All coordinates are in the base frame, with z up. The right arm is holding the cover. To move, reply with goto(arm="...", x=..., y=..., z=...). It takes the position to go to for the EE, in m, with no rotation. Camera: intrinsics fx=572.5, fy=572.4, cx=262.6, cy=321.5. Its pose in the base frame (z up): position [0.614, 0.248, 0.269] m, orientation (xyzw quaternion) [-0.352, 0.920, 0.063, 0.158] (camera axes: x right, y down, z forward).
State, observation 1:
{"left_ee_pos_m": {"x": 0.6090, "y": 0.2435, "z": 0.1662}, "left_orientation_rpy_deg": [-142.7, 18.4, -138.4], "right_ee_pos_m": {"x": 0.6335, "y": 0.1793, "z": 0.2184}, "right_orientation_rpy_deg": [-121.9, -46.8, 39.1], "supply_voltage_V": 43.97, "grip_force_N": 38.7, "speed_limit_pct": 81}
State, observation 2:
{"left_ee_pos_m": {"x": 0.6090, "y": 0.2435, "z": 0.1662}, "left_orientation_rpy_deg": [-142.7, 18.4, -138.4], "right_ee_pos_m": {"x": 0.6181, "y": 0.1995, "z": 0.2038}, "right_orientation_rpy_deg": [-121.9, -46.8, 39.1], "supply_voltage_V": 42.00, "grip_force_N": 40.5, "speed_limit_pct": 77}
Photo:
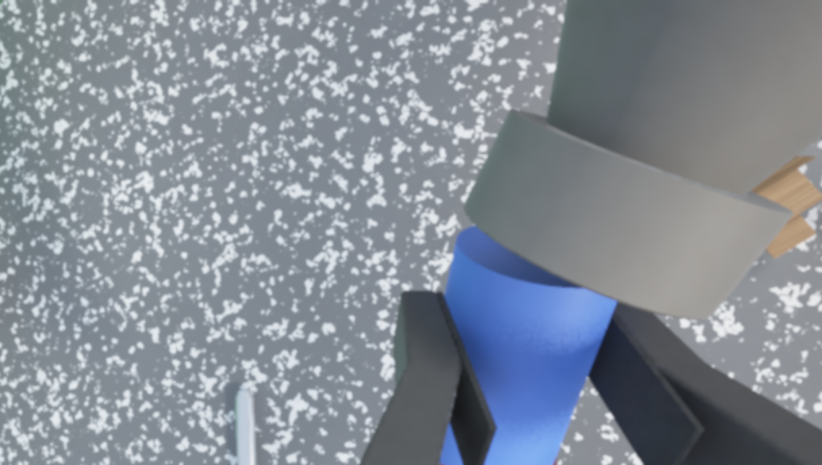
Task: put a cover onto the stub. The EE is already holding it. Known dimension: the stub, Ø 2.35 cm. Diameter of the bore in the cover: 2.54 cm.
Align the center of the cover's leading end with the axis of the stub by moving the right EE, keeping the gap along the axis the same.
goto(arm="right", x=0.6241, y=0.1955, z=0.1920)
